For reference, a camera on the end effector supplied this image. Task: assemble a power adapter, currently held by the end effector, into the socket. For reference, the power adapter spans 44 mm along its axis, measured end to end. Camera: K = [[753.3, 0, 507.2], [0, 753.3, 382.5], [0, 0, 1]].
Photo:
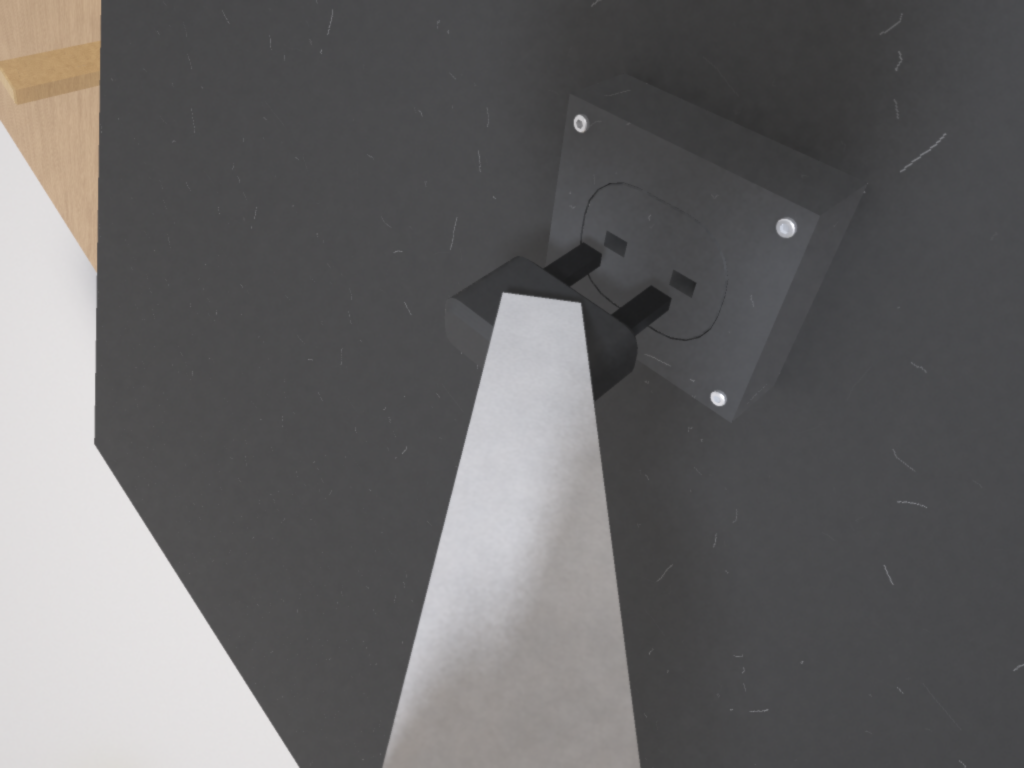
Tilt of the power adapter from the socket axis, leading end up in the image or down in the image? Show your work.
Leading end at (626, 274)
10 mm back along its center line: (599, 293)
If it were straight, that would be at (600, 289)
The difference has a component of 2.5 px down in the image
At about 4.12 px/mm, that's 2.5 / 4.12 = 0.6 mm
Its back end leans asin(0.6 / 10) = 3° that way, so its leading end points up in the image
Answer: up

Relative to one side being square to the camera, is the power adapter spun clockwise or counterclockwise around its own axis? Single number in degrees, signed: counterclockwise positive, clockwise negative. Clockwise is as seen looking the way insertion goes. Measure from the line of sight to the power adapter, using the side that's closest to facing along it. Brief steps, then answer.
Across its leading end, its midline runs from (584, 247) to (671, 303)
Square to the camera, that would run from (593, 227) to (658, 320)
So it's rolled about 32° counterclockwise
Answer: 32

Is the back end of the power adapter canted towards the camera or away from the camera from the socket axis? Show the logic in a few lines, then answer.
If it were straight, the power adapter would be seen about 45° from end-on
It's seen about 50° from end-on
Its back end leans 50 - 45 = 5° away from the camera, so its leading end points towards the camera
Answer: away

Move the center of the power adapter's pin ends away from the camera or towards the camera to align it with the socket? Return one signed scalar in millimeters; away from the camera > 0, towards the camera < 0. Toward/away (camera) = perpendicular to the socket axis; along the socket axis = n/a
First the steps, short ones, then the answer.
Leading end at (626, 274), socket at (648, 263)
Gap along the axis ≈ 9.9 mm
Pushed straight in, it lands at (650, 259)
Its miss has a component of 3.9 px towards the camera
Scale that way ≈ 2.9 px/mm
Offset = 3.9 / 2.9 = 1.3 mm
Answer: 1.3

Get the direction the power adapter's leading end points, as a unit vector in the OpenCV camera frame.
[0.72, -0.52, 0.47]

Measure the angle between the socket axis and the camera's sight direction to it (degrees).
44°
